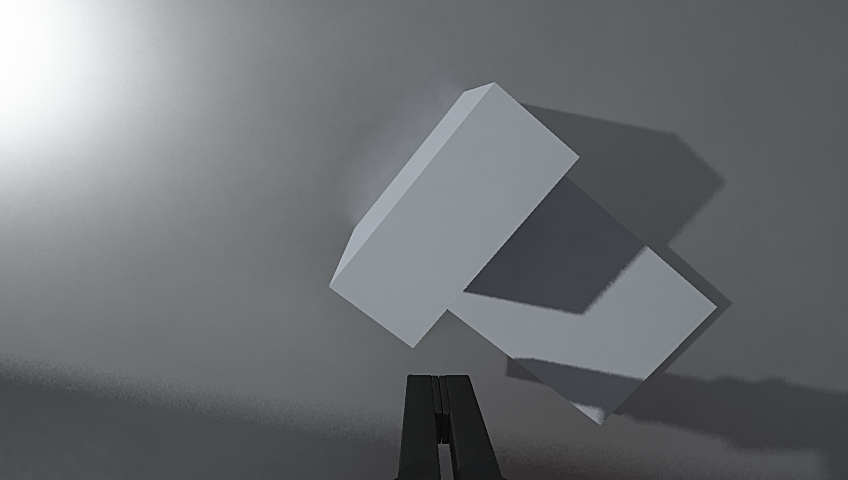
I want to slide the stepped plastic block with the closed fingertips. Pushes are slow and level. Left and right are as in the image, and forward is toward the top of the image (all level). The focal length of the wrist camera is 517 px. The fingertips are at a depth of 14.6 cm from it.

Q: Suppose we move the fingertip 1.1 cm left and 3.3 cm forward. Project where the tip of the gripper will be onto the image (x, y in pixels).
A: (395, 279)

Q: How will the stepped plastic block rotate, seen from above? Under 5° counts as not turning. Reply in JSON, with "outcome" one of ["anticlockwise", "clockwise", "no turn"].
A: {"outcome": "clockwise"}

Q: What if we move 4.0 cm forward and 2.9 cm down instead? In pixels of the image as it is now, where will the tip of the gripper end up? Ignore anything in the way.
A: (433, 229)

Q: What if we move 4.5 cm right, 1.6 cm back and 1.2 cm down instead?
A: (576, 412)

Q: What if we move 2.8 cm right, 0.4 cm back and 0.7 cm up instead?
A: (543, 416)
